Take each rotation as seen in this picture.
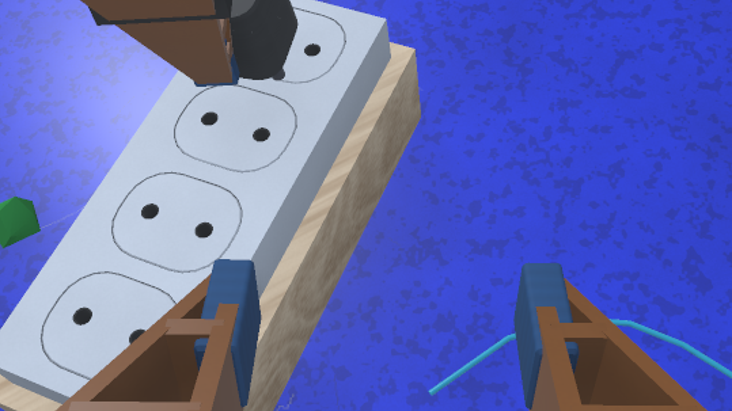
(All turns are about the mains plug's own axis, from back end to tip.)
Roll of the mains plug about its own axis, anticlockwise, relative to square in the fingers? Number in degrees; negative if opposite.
-17
